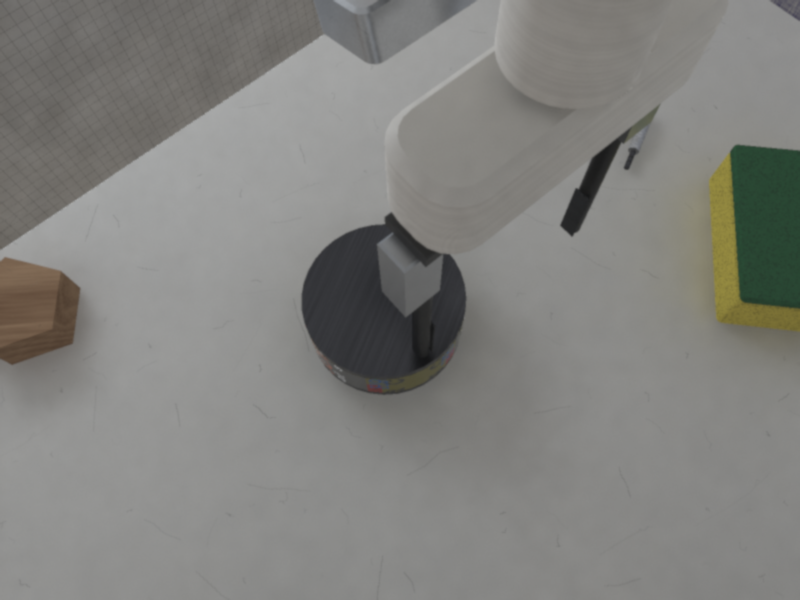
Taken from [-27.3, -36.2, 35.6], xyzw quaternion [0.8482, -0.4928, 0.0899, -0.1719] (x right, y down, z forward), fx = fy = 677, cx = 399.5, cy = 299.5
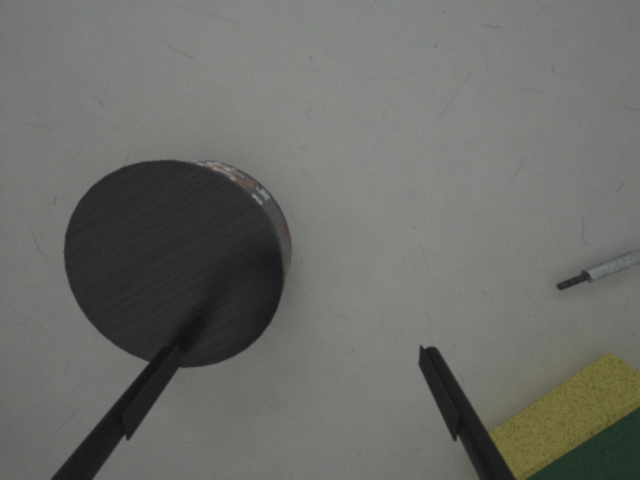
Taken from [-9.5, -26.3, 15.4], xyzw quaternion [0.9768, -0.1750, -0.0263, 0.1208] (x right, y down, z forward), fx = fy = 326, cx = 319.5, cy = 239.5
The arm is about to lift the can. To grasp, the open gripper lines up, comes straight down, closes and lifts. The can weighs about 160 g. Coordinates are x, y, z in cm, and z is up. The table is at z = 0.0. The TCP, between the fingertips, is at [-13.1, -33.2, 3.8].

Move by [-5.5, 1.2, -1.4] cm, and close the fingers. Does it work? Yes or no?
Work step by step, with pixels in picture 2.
Open fingertips: [72, 352] and [285, 352]
Their height above the table: 2.4 cm
Way in: clear.
The fingers overlap it by 1.1 cm from their tips.
They only catch its edge, so the first finger pushes it aside.
Answer: No

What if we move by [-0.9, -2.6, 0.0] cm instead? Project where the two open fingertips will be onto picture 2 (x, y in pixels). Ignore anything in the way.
[188, 412] and [415, 412]
